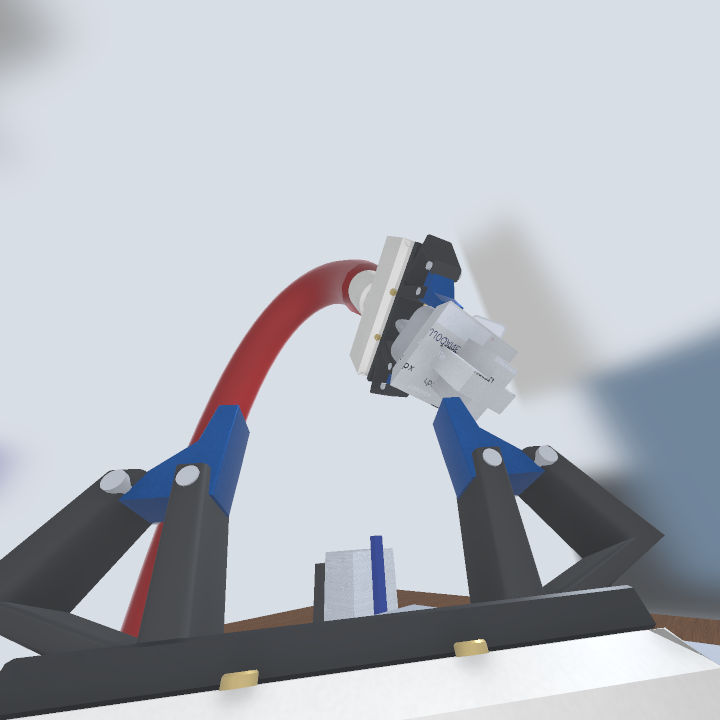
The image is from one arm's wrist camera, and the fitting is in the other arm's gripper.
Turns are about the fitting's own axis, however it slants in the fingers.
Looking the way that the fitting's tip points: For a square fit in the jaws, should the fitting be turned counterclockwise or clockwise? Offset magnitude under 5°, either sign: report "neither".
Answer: Clockwise

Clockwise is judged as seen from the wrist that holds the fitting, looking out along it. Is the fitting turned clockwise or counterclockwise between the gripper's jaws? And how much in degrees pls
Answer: 16° counterclockwise

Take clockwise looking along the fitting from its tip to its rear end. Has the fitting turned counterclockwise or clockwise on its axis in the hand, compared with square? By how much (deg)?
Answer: 16° clockwise
